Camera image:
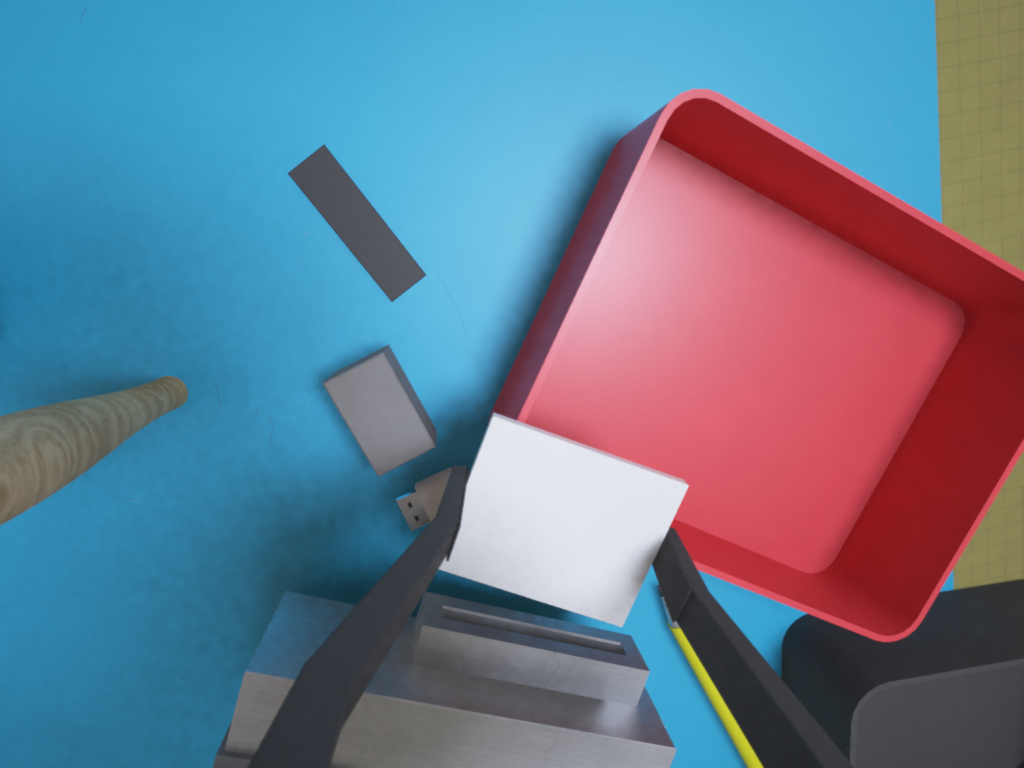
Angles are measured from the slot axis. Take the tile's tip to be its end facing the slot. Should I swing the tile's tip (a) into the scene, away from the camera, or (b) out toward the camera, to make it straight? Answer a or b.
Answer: b

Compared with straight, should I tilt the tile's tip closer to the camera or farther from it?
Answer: Closer to the camera.

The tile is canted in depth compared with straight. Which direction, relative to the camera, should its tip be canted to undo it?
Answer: Toward the camera

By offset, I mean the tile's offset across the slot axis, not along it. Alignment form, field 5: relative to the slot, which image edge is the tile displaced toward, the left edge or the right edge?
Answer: Left edge

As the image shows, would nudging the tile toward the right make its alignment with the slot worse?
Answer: No

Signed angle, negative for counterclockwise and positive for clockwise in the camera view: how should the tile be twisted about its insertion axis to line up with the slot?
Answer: -4°

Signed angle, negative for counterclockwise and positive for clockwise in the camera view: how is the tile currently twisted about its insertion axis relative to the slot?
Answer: 4°

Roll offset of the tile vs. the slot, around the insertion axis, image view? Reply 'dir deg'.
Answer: cw 4

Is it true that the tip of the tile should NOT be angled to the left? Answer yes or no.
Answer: yes

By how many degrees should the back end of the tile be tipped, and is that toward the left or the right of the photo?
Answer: 4°, toward the left.

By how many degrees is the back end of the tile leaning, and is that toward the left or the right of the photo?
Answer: 4°, toward the right.

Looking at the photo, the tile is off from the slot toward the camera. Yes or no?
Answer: Yes
